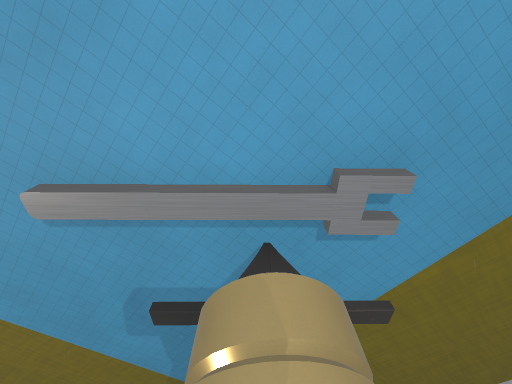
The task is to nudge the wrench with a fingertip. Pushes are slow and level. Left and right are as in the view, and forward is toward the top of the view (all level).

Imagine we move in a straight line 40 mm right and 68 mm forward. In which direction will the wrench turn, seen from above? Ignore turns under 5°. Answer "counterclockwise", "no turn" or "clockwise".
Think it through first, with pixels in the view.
The push goes from (266, 246) to (336, 157).
In the view, it goes mostly up.
The center of mass is at (235, 202).
The push's line passes right of the center of mass.
Pushing up, right of the center of mass, turns it counterclockwise.
Answer: counterclockwise
